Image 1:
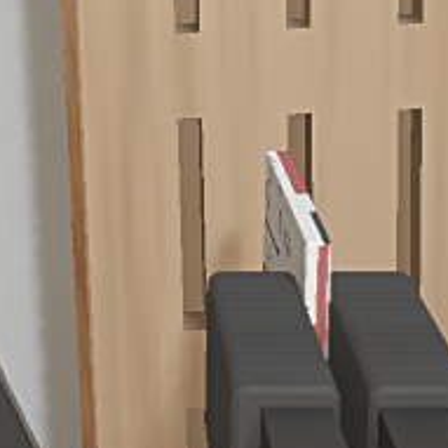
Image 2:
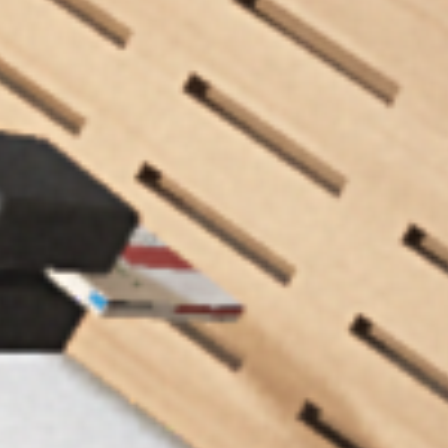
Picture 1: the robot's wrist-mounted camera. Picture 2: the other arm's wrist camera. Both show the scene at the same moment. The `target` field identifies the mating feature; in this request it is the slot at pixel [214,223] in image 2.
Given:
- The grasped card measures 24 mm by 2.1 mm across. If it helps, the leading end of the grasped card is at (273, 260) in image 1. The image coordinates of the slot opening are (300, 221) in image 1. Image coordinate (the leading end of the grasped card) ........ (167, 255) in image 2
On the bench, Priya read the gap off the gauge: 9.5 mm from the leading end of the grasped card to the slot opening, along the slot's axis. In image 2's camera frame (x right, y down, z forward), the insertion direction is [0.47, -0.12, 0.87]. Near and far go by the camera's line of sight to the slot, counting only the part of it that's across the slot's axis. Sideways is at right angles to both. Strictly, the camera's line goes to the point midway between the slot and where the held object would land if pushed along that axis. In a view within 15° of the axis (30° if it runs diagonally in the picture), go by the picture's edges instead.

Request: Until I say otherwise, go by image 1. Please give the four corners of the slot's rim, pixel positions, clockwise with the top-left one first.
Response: (287, 114), (312, 113), (313, 325), (289, 326)
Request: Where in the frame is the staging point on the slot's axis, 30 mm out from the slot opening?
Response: (340, 314)
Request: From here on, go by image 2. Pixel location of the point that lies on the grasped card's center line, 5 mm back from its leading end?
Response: (146, 254)
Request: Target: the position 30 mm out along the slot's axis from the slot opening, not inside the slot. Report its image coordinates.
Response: (87, 209)
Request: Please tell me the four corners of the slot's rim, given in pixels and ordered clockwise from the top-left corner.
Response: (143, 159), (297, 268), (286, 288), (133, 179)
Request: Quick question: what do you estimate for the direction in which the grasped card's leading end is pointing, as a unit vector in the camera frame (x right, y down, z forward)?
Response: [0.47, -0.12, 0.87]
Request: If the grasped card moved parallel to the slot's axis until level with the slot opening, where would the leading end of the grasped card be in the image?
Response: (205, 258)
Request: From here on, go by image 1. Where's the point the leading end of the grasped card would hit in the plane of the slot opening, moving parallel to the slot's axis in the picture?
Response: (263, 233)
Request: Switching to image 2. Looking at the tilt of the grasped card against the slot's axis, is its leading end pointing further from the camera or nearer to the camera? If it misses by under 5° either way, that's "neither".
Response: neither
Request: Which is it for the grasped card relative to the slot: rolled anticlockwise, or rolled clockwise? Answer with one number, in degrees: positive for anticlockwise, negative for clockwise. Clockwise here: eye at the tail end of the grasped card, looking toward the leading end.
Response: -2
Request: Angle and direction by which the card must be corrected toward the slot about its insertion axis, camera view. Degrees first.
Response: 2° counterclockwise
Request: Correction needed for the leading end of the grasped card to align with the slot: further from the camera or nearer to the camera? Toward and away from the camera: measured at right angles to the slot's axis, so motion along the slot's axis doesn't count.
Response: Nearer
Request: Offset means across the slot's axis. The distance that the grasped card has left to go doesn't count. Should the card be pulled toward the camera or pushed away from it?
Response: pulled
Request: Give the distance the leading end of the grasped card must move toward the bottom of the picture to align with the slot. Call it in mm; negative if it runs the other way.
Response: -4.3
